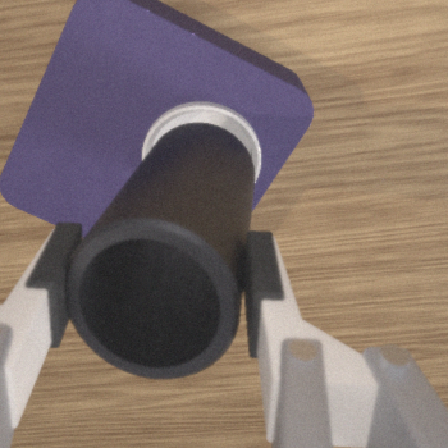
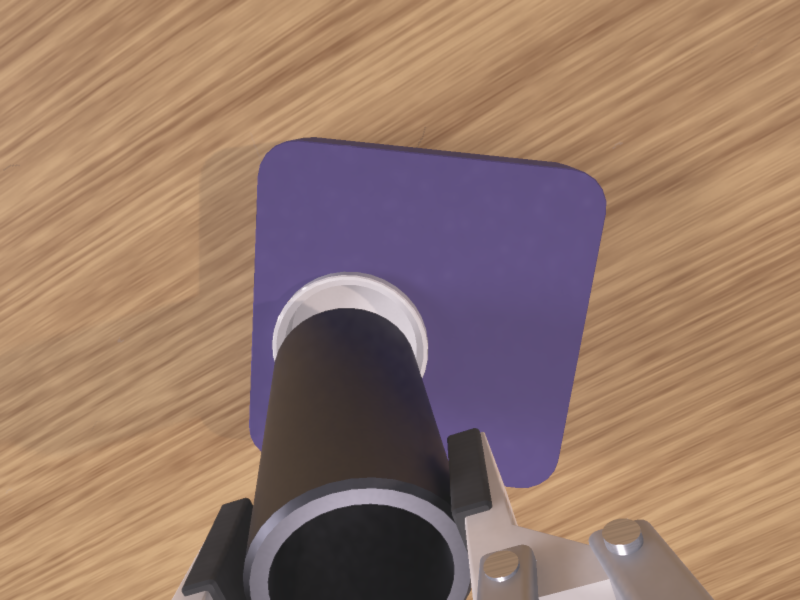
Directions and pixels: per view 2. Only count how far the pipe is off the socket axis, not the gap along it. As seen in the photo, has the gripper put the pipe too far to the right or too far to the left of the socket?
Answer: It has put it too far to the right.
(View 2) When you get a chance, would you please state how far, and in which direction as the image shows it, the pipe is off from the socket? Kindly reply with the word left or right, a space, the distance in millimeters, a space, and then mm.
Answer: right 1.1 mm
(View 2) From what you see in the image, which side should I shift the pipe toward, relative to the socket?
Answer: The left
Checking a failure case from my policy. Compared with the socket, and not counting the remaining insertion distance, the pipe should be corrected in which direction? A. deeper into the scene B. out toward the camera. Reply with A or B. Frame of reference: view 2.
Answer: B
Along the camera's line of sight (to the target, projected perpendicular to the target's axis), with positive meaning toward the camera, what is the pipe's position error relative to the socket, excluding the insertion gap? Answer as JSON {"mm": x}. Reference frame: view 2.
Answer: {"mm": -1.2}
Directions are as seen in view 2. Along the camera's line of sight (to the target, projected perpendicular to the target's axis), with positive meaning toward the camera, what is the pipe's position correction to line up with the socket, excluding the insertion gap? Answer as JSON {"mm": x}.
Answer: {"mm": 1.2}
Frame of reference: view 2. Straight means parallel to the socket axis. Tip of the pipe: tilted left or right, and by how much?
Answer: Left by 10°
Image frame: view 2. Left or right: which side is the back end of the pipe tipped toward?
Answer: Right
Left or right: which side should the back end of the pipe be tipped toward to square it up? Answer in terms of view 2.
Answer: Left
